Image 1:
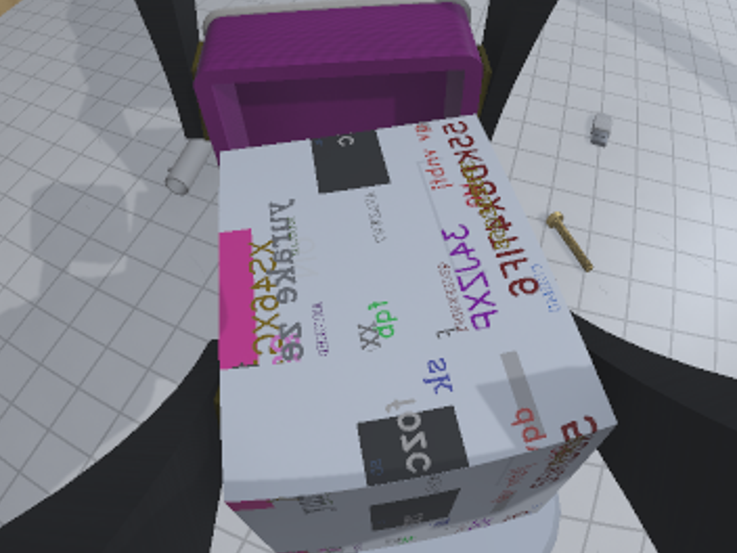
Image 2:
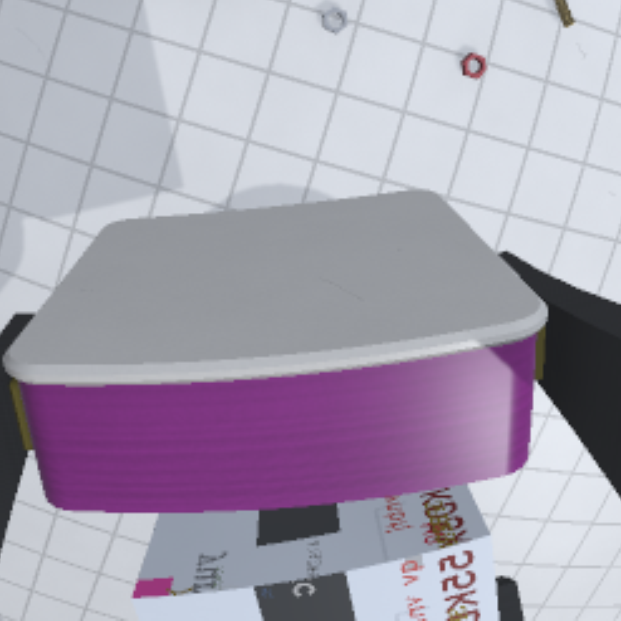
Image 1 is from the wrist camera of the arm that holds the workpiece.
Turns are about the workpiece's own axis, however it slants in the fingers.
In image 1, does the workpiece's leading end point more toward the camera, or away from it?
Away

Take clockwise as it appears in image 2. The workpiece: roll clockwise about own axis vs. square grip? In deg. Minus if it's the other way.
0
